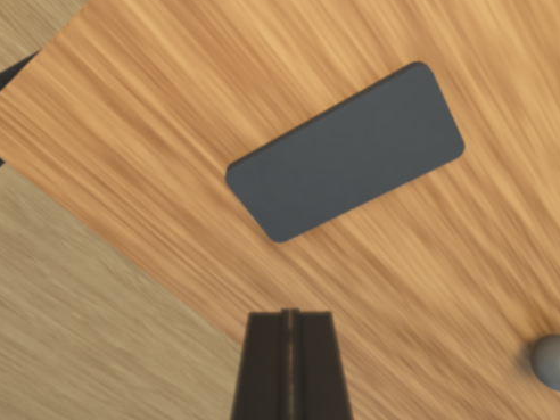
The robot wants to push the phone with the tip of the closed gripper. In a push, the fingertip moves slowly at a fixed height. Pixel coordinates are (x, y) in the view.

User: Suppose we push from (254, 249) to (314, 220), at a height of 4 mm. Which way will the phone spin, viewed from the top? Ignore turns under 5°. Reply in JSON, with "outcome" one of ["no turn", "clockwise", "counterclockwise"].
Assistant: {"outcome": "counterclockwise"}
